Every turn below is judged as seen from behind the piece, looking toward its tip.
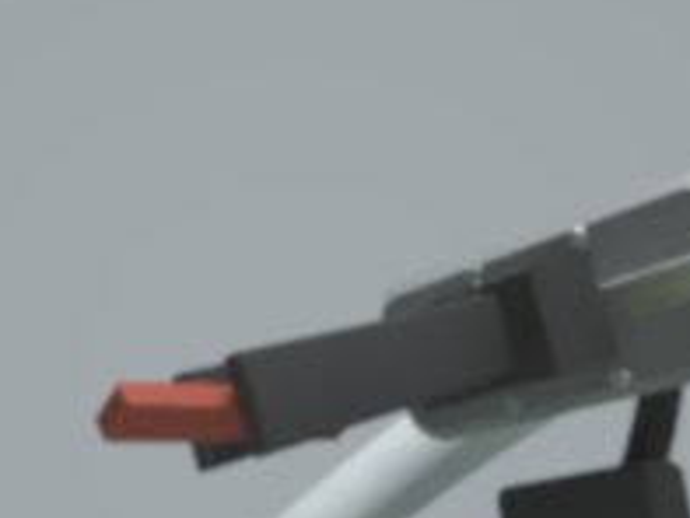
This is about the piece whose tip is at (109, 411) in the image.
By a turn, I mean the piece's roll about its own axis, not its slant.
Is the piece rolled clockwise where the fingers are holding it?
Yes
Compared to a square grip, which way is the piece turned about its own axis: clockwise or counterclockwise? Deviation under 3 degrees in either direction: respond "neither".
Clockwise
